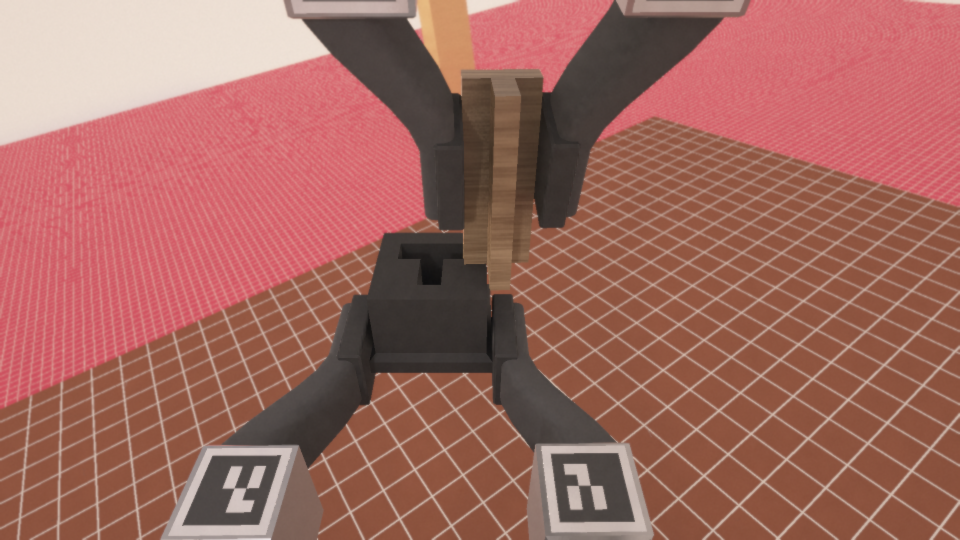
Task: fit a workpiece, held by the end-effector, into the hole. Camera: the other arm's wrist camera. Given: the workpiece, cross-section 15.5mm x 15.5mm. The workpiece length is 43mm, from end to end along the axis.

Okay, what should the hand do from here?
Twist the workpiece 3° clockwise, as seen from its tail end. Shift the workpiece 16 mm left and 3 mm to the far side. Then push it straight in.
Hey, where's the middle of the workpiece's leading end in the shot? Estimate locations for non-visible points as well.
[497, 269]
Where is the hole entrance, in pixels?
[431, 263]
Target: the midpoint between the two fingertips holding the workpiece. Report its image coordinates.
[498, 201]
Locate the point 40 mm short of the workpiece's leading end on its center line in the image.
[503, 100]
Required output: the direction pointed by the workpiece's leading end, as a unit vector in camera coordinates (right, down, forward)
[-0.01, 0.79, 0.61]
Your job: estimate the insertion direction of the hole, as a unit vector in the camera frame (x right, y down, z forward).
[-0.01, 0.79, 0.61]
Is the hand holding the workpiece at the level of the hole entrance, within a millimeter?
Yes
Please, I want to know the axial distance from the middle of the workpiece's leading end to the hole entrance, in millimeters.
0 mm
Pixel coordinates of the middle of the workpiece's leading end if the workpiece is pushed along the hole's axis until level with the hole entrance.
[497, 269]
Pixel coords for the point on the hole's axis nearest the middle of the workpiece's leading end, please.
[431, 262]
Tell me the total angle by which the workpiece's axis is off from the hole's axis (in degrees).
0°
